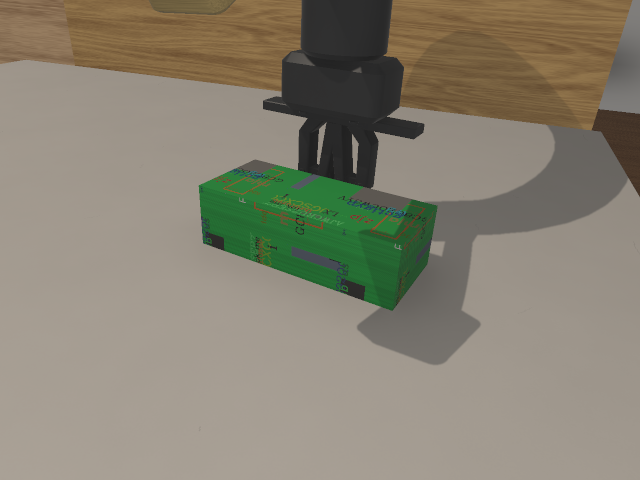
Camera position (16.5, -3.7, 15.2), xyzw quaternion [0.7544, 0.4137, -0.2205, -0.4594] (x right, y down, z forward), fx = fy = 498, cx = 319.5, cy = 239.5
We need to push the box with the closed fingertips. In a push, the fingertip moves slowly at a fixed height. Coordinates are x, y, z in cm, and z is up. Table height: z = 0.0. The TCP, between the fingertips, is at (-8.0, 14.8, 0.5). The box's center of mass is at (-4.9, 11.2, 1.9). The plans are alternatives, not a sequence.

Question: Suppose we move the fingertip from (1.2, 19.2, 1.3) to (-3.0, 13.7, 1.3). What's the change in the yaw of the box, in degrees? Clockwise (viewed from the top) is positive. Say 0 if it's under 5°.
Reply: 11

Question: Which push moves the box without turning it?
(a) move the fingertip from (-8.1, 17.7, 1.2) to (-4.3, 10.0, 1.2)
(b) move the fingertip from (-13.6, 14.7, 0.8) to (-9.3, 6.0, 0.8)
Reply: (a)

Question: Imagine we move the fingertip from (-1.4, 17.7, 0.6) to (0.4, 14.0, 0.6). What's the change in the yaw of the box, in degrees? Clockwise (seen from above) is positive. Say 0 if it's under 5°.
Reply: 23
